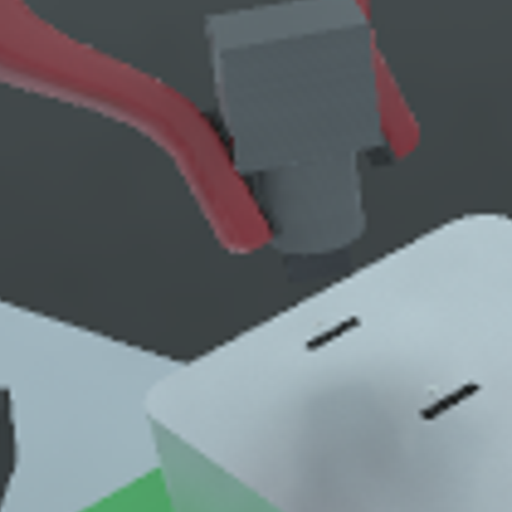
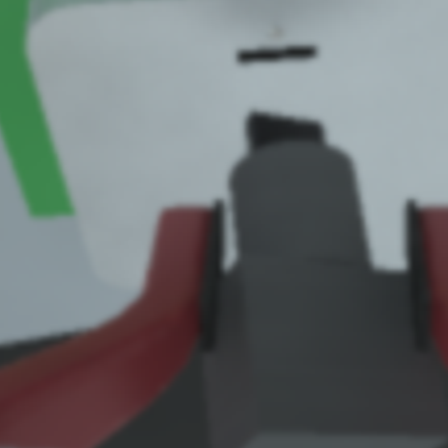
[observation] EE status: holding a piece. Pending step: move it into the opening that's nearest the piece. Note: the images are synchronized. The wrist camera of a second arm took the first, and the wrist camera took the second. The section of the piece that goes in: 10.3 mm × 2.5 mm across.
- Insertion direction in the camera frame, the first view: [0.15, 0.86, 0.49]
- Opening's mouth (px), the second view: (277, 54)
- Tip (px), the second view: (283, 121)
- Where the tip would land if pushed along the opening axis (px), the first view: (333, 333)
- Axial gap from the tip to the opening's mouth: 11.2 mm
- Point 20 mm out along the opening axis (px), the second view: (289, 179)
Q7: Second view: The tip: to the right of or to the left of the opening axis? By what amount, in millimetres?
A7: 0.1 mm right
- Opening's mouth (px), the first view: (333, 333)
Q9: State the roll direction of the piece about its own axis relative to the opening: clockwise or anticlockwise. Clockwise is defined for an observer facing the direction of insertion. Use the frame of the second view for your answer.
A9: Clockwise
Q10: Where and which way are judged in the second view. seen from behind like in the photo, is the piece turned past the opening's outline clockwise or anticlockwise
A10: clockwise
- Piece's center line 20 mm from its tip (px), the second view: (304, 262)
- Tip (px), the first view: (320, 274)
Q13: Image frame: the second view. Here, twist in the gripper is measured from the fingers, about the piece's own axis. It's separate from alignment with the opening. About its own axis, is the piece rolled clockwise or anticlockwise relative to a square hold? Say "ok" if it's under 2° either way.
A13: Clockwise
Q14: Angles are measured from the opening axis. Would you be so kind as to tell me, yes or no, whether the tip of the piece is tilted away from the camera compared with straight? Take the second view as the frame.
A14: No
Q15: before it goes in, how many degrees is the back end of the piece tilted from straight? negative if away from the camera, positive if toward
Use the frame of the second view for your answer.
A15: -3°
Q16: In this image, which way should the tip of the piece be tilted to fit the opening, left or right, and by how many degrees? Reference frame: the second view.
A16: Right, 2 degrees
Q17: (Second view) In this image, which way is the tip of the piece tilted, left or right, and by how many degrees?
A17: Left, 2 degrees
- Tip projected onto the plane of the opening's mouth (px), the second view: (277, 53)
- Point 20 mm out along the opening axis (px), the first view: (311, 226)
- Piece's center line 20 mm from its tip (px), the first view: (305, 163)
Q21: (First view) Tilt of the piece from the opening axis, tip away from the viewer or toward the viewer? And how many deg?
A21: 1° away
